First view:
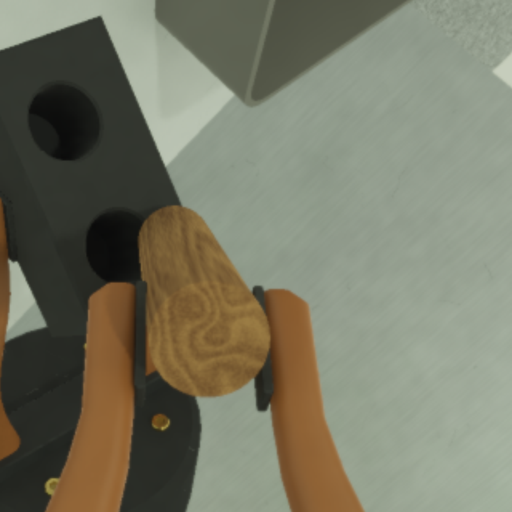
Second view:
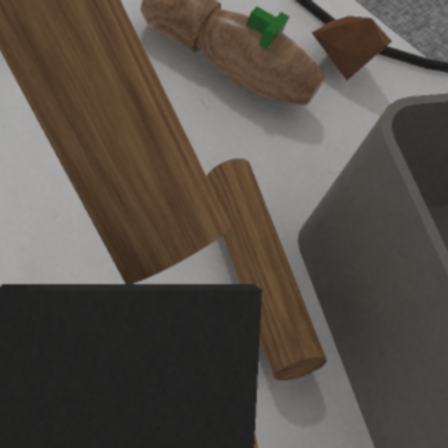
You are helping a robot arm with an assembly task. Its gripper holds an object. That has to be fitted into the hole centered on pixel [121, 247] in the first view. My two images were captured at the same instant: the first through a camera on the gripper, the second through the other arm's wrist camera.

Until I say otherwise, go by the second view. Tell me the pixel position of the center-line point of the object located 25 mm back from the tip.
(70, 48)
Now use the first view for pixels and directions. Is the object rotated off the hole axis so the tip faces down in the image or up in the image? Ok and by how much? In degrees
up, 10.2°
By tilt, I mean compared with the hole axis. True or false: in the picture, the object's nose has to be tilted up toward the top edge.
False
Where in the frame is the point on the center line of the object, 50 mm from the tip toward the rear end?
(198, 310)
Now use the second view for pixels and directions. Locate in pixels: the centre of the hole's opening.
(97, 287)
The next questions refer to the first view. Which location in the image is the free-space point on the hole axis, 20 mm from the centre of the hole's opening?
(174, 232)
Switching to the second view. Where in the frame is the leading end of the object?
(176, 254)
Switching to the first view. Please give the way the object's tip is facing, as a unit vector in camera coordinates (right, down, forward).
[0.02, -0.25, 0.97]
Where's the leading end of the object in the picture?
(174, 241)
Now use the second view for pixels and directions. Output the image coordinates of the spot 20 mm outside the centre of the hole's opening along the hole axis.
(100, 112)
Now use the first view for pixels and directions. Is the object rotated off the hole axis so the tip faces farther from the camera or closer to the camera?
farther
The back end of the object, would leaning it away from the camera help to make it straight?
Yes
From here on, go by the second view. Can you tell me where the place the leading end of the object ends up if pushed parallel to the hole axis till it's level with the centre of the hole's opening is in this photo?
(175, 286)
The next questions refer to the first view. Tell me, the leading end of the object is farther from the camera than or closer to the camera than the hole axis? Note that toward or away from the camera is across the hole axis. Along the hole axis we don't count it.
farther
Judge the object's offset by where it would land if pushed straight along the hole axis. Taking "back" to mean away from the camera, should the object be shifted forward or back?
forward
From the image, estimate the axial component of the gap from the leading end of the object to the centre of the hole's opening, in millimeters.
3.6 mm
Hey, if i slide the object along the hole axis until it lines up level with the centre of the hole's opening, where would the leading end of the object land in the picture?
(165, 244)
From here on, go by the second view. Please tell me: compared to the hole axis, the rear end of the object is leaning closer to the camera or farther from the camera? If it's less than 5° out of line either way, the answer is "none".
closer
